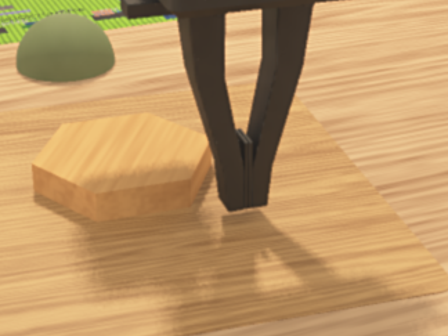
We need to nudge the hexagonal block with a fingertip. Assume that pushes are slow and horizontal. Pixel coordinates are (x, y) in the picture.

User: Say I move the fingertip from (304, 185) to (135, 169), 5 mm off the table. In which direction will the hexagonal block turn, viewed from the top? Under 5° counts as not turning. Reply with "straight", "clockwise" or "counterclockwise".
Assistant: straight
